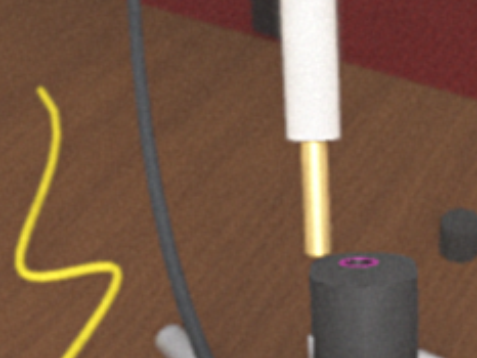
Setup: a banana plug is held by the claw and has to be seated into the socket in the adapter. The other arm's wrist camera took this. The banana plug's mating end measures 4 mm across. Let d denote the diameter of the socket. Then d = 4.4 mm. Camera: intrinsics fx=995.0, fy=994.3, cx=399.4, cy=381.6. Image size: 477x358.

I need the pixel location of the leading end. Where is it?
[318, 255]
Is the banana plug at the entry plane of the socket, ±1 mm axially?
yes
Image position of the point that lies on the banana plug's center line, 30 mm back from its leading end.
[310, 53]
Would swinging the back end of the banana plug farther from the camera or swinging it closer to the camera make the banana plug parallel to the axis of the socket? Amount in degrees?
0.0°
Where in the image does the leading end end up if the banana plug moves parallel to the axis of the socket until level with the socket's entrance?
[318, 259]
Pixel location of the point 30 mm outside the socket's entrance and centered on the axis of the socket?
[353, 56]
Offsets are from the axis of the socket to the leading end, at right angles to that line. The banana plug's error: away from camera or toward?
Away from the camera.
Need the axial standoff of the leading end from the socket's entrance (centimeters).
0.05 cm
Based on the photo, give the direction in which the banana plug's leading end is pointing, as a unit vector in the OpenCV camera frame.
[0.01, 0.94, 0.34]
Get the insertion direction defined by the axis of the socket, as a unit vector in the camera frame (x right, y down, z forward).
[0.01, 0.94, 0.34]
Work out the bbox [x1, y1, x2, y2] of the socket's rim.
[344, 259, 372, 265]
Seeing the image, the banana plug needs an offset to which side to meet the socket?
The right
